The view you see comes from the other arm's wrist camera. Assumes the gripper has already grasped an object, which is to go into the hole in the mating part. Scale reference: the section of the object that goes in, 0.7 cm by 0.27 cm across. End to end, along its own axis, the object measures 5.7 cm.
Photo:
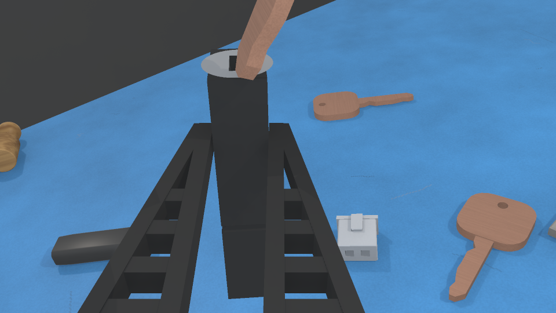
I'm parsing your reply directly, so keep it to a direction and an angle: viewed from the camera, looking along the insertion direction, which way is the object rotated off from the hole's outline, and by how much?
counterclockwise 15°

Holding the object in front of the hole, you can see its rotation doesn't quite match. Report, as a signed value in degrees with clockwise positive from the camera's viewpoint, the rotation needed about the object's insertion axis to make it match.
+15 degrees

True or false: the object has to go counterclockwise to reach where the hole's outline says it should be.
False.

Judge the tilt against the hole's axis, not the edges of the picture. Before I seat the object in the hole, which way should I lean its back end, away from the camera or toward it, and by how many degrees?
Away from the camera, by 6 degrees.

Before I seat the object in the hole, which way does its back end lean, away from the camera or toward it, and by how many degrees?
Toward the camera, by 6 degrees.

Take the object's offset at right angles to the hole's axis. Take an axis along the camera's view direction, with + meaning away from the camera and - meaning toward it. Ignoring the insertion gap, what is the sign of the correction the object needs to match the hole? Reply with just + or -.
+

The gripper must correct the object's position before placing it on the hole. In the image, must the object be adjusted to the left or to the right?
To the left

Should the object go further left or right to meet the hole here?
left

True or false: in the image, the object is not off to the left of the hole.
True

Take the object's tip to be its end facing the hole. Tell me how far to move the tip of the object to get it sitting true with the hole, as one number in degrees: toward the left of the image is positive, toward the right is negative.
-23°
